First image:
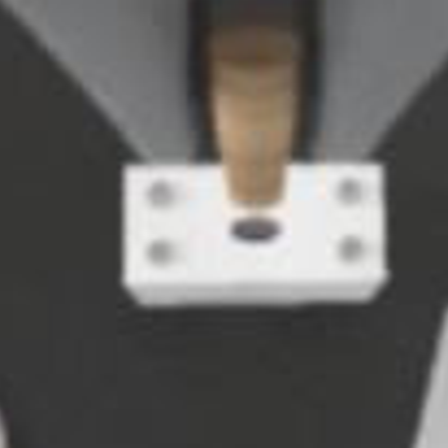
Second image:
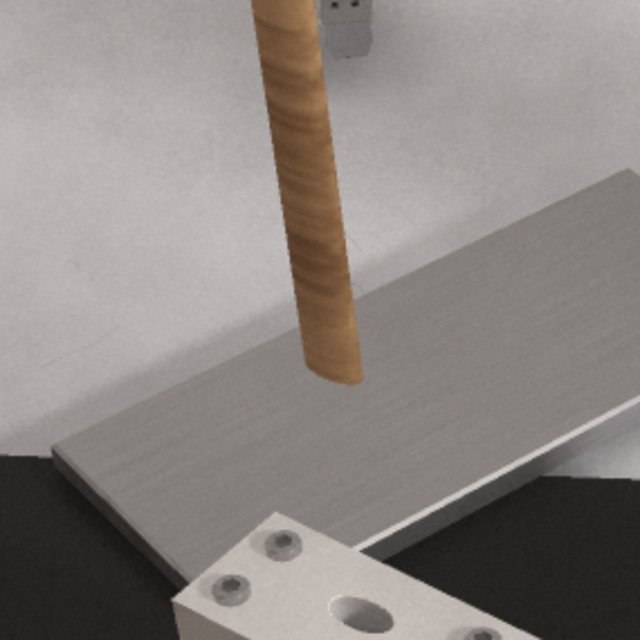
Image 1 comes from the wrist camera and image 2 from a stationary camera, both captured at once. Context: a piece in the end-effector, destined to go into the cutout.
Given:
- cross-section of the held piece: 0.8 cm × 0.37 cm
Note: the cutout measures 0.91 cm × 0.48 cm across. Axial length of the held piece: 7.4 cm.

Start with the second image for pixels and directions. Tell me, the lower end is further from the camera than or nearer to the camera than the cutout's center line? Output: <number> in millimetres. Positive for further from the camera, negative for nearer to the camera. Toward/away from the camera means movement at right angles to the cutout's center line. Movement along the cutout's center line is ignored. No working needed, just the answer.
1
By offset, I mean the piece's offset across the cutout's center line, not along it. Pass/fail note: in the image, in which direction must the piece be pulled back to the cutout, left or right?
Left
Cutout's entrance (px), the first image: (256, 229)
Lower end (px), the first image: (256, 197)
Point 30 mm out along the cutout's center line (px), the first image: (255, 197)
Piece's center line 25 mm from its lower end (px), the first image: (255, 161)
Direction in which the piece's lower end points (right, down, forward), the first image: [-0.05, 0.27, 0.96]
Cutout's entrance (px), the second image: (361, 614)
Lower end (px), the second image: (334, 369)
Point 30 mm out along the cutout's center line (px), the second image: (333, 422)
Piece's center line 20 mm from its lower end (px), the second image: (313, 223)
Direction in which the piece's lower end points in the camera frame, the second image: [0.02, 0.73, 0.69]
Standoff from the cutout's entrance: 37 mm
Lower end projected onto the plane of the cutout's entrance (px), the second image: (367, 608)
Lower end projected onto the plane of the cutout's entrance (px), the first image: (256, 237)
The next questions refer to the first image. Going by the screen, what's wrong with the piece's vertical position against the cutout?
It's low
